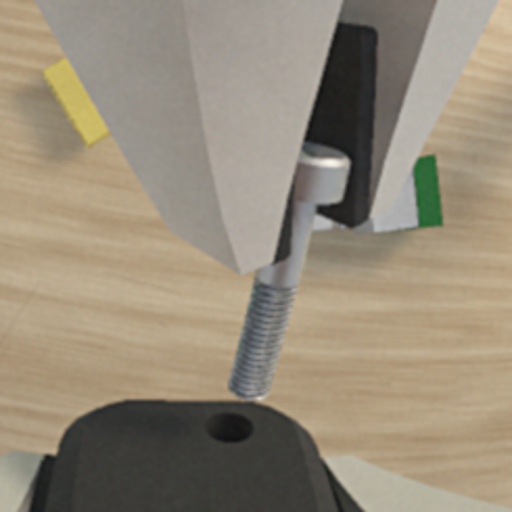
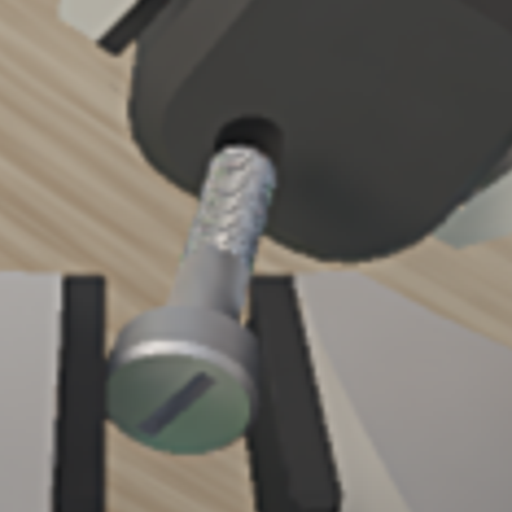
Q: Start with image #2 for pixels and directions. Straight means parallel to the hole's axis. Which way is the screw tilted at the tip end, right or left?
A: Right
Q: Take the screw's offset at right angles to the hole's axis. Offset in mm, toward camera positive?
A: 1.1 mm
